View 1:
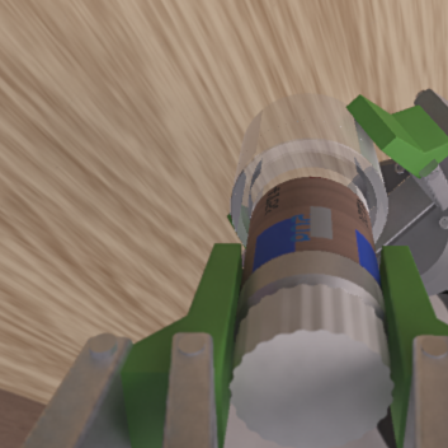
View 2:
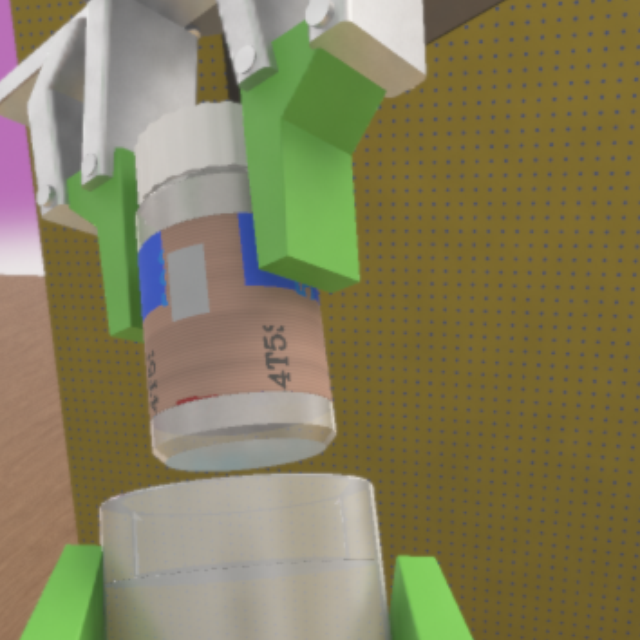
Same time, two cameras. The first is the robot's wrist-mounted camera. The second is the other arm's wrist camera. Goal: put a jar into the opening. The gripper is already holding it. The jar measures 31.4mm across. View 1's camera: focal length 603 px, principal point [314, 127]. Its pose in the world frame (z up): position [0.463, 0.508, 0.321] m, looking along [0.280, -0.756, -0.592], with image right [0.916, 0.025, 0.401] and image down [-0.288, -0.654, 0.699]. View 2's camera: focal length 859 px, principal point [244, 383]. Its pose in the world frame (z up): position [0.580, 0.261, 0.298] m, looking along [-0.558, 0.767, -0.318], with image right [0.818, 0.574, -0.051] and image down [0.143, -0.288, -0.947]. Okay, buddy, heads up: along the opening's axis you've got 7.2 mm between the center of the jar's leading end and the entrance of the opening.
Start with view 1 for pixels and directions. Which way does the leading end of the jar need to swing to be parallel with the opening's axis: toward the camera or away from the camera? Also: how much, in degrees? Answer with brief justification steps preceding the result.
If it were straight, the jar would be seen about 32° from end-on
It's seen about 33° from end-on
Its rear end leans 33 - 32 = 1° away from the camera, so its leading end points toward the camera
Answer: away, 1°
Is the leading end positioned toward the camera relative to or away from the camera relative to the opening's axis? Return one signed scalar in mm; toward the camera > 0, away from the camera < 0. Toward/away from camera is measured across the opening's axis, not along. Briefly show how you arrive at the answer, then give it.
View 1: leading end at [310, 215], opening at [309, 210]
View 2: leading end at [245, 456], opening at [236, 497]
Let g be the gap along the axis, d the offset away from view 1's camera, and s the offset to the right in view 1
s ≈ 0.2 mm
In view 1 it looks 1.2 mm out along the axis: 0.52 g + 0.85 d = 1.2
In view 2 it looks 6.8 mm out along the axis: 0.99 g + 0.1 d + 0.09 s = 6.8
Solving: g = 7.1 mm, d = -3.0 mm
Answer: 3.0
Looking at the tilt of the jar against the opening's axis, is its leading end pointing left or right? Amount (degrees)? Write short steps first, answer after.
Leading end at [310, 215]
50 mm back along its center line: [311, 355]
If it were straight, that would be at [313, 352]
The difference has a component of 2.5 px left
At about 5.15 px/mm, that's 2.5 / 5.15 = 0.5 mm
Its rear end leans asin(0.5 / 50) = 1° that way, so its leading end points right
Answer: right, 1°
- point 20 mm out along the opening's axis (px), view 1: [310, 252]
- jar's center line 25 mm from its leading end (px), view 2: [231, 317]
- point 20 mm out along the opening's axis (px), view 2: [227, 381]
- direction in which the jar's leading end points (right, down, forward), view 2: [0.10, 0.96, -0.26]
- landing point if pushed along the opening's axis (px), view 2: [249, 498]
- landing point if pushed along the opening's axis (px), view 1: [309, 201]
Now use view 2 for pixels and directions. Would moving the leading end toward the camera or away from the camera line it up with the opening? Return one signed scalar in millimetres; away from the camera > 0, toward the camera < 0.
-2.2
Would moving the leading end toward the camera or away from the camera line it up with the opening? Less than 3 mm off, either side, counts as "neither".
neither
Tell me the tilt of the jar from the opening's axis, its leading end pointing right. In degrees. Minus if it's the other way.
1
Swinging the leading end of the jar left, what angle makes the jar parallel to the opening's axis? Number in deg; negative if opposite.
1
